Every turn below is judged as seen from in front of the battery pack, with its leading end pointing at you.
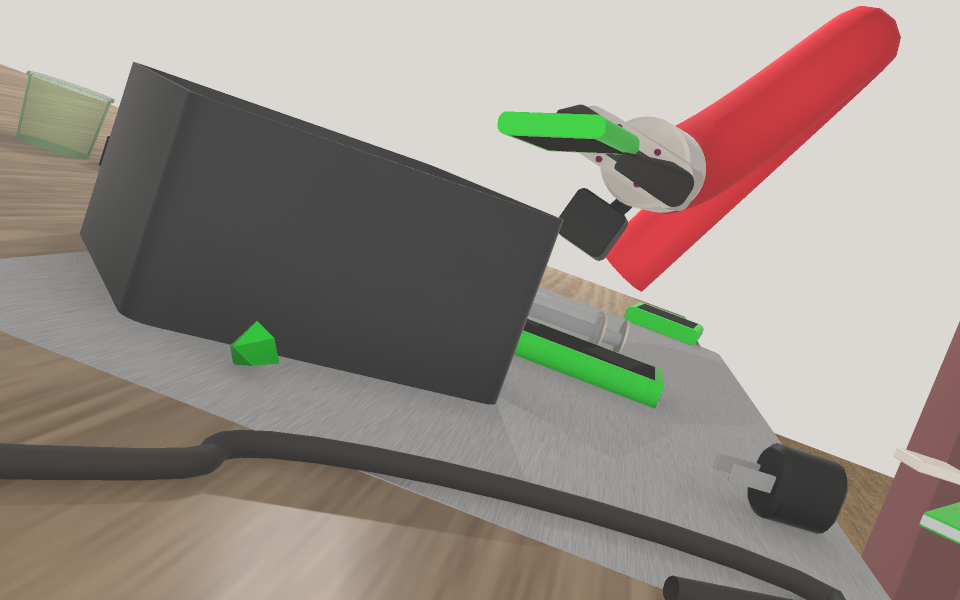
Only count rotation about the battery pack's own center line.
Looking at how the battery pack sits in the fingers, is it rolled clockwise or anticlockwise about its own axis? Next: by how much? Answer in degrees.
anticlockwise, 29°
